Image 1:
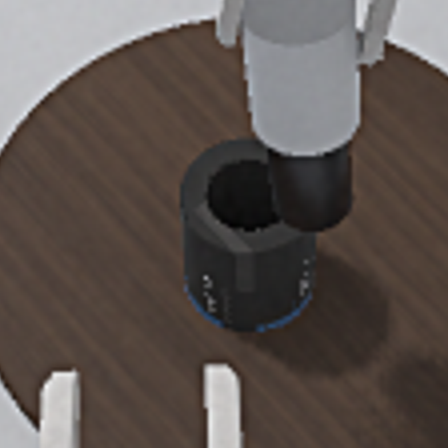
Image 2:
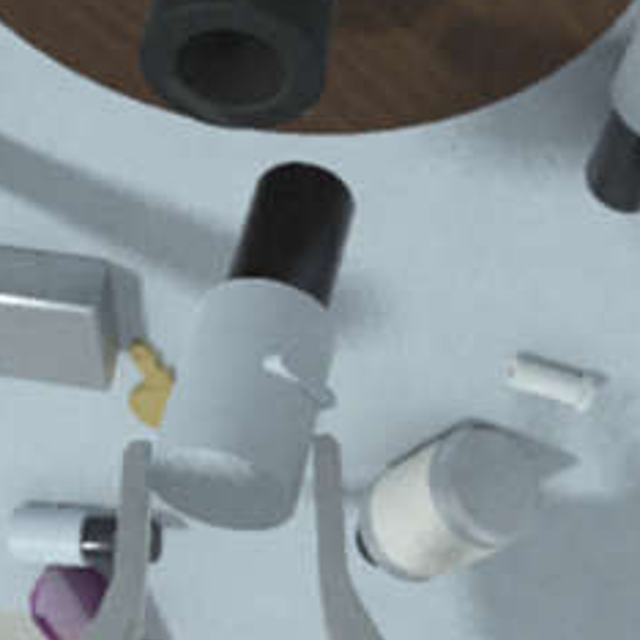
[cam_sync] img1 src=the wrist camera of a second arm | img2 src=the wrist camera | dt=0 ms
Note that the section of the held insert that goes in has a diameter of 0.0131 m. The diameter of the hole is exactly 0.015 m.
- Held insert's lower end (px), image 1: (313, 202)
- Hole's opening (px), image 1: (249, 193)
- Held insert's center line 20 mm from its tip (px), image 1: (306, 120)
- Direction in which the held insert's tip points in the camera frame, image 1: [0.10, 0.66, 0.75]
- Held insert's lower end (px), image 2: (305, 196)
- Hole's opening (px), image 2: (230, 71)
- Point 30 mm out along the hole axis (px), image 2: (191, 265)
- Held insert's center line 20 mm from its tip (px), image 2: (270, 317)
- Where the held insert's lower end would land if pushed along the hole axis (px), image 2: (316, 124)
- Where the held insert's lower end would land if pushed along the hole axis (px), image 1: (311, 241)

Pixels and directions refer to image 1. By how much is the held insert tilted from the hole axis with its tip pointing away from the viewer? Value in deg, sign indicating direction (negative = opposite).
-7

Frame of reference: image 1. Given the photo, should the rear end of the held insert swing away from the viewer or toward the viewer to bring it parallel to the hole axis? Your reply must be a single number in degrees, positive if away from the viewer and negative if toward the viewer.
-7

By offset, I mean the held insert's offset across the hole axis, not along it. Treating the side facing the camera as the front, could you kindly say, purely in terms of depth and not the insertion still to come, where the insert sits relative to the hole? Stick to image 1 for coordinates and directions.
In front of it

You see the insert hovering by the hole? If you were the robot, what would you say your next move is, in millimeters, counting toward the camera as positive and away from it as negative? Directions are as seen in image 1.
-9 mm
